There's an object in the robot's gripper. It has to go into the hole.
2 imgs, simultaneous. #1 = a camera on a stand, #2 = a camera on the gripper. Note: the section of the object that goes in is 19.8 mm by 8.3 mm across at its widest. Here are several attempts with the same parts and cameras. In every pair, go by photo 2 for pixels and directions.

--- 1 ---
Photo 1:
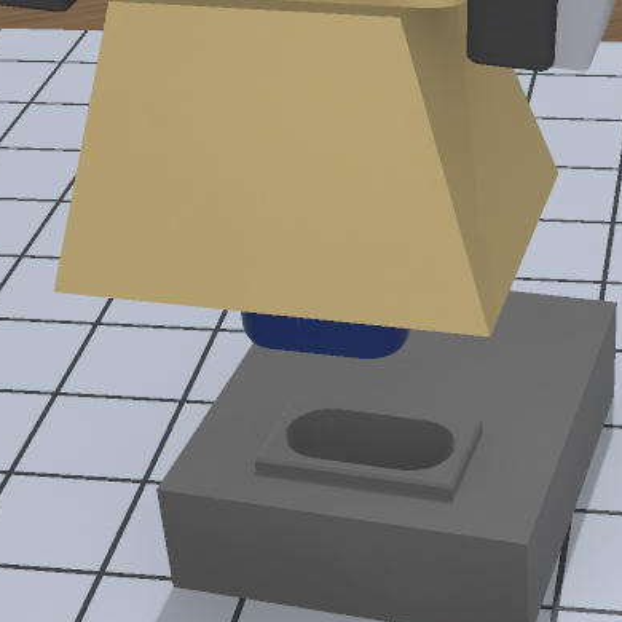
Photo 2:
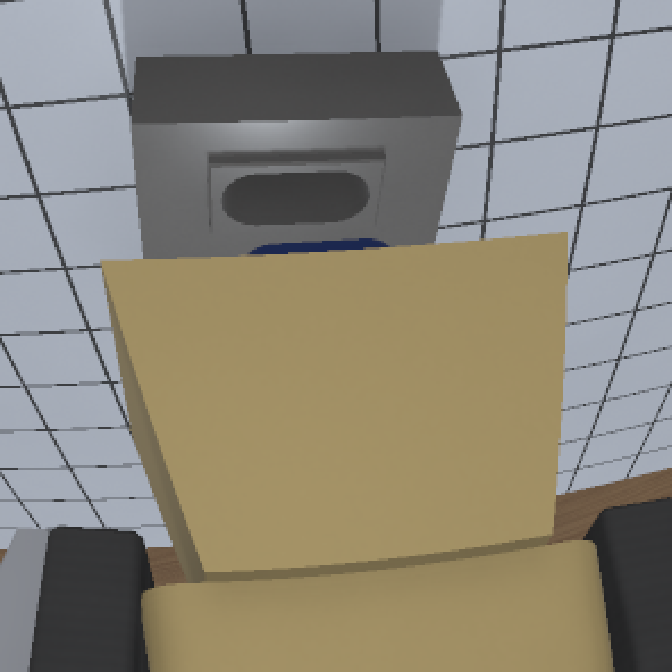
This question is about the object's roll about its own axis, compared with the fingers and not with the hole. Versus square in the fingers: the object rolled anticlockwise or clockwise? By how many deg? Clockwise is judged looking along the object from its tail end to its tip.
0°
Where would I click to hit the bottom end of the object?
(317, 263)
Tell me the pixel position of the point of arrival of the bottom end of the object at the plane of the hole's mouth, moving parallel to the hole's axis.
(299, 139)
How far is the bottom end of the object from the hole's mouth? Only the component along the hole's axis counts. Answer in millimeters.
23.4 mm

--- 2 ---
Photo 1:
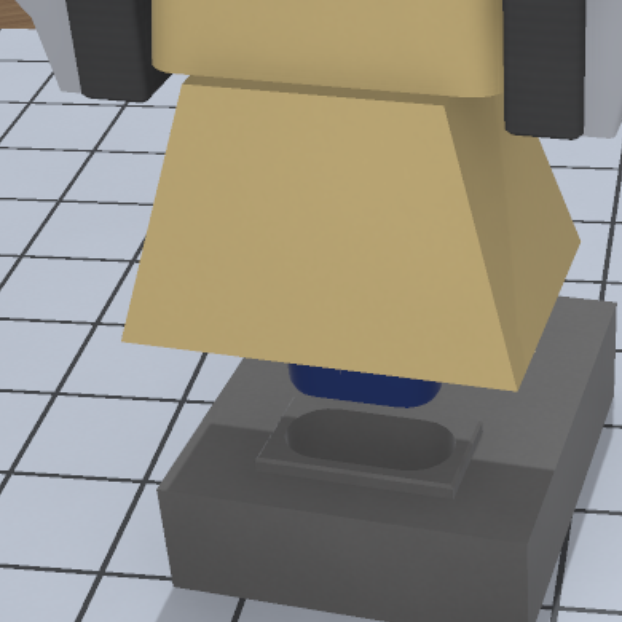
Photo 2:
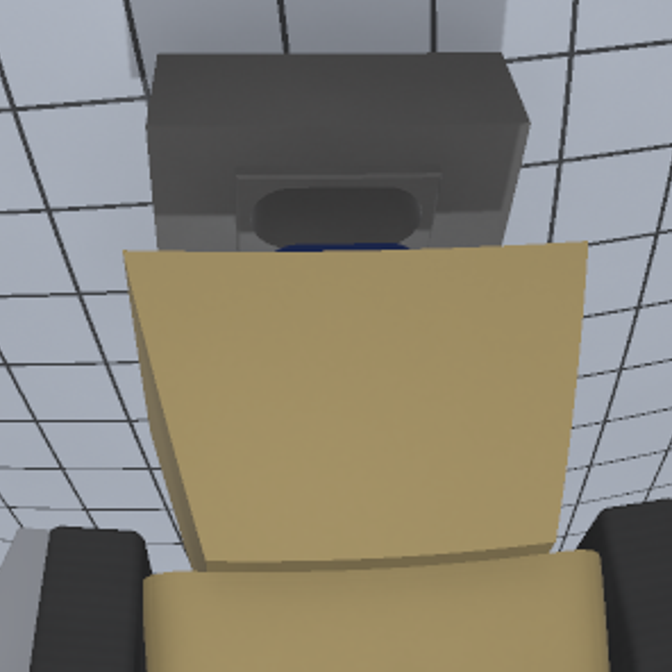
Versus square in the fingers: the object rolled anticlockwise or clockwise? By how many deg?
0°
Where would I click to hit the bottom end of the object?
(341, 265)
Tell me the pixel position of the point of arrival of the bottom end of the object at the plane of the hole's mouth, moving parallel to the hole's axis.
(336, 218)
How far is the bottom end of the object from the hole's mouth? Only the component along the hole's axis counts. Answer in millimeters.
8.4 mm
